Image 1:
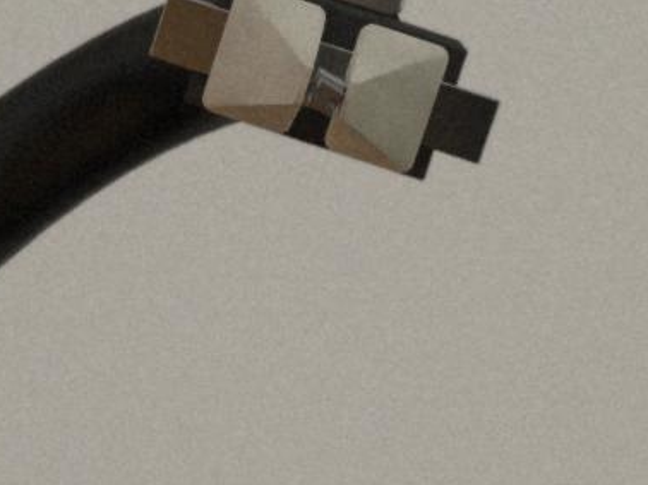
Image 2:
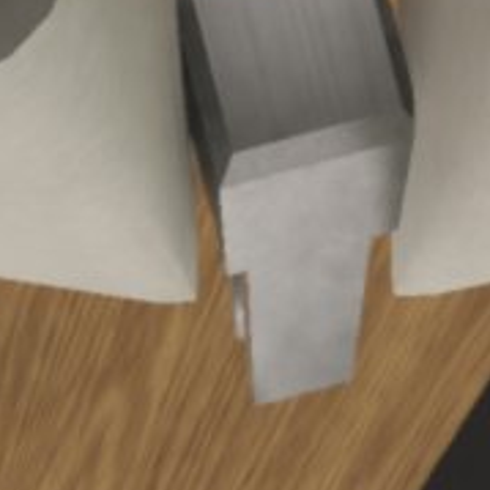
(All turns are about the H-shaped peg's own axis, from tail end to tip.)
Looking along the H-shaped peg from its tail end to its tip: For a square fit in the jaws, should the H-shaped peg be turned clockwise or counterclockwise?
clockwise
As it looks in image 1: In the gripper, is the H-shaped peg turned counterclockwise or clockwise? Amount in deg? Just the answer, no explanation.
clockwise, 13.5°
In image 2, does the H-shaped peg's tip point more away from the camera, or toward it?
away
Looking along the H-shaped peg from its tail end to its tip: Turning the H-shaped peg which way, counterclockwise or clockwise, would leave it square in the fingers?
clockwise
